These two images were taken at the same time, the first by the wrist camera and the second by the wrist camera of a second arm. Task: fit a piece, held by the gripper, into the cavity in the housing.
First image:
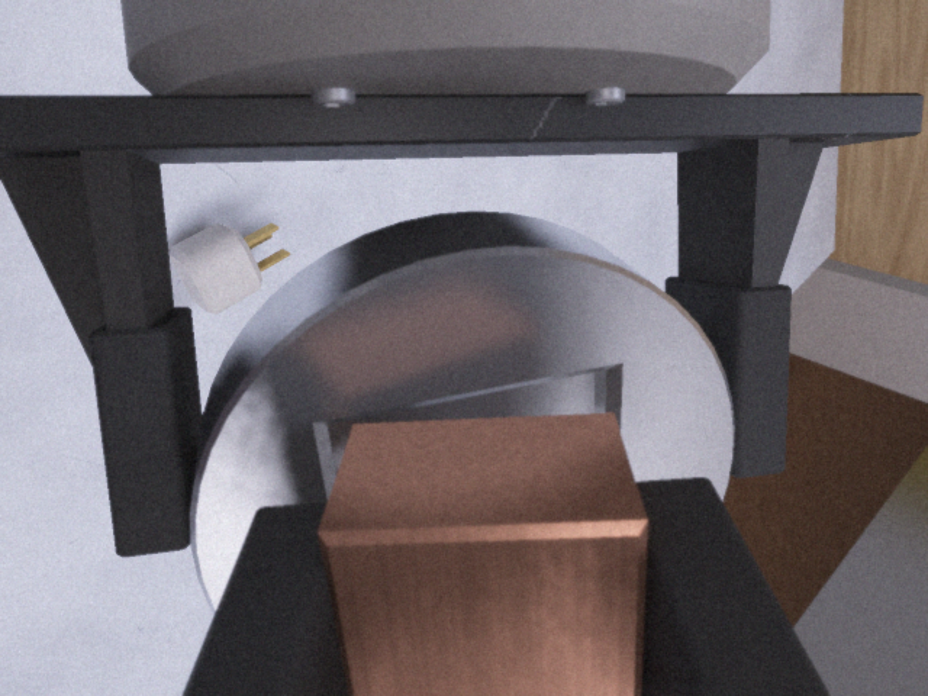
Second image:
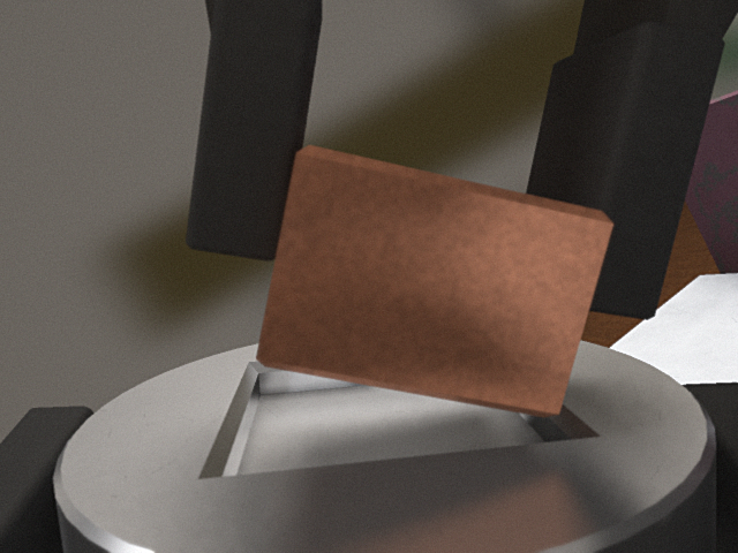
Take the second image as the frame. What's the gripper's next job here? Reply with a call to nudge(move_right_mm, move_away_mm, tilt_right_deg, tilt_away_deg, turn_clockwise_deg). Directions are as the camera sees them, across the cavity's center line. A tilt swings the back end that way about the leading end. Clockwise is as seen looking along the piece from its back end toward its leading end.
nudge(-1.5, 5.7, -17, 2, 0)

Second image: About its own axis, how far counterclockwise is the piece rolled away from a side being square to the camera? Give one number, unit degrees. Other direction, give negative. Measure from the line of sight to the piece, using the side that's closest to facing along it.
10

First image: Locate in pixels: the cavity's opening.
(483, 516)

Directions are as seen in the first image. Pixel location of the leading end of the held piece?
(489, 519)

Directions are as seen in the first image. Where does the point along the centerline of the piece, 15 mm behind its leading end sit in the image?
(489, 609)

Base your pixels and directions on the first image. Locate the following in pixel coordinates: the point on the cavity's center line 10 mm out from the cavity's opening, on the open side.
(505, 568)

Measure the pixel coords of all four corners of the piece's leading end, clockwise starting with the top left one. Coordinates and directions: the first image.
(363, 426), (604, 415), (603, 602), (390, 608)

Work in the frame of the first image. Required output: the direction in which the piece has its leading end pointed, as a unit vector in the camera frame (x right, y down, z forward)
[0.03, -0.40, 0.91]

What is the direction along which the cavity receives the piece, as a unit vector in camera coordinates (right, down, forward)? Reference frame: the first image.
[-0.25, -0.42, 0.87]

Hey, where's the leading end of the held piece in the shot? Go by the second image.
(391, 348)

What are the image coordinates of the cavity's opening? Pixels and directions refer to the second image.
(382, 390)

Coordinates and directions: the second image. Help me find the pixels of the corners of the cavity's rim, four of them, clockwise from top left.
(257, 363), (480, 343), (579, 431), (217, 469)

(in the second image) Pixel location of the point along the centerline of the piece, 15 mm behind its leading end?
(419, 227)

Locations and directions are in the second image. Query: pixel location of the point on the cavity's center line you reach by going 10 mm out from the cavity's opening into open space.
(377, 316)

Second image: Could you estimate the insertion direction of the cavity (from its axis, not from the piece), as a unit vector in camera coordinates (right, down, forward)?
[0.07, 0.99, 0.12]

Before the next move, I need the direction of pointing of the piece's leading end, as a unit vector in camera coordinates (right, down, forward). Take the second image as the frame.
[-0.21, 0.96, 0.15]

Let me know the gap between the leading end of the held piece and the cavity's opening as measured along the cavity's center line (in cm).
0.72

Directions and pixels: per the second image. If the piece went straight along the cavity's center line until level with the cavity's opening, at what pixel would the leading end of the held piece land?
(395, 405)

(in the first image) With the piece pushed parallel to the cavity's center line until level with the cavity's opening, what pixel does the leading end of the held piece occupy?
(474, 484)

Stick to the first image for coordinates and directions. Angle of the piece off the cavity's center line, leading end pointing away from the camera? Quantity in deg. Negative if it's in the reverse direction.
7
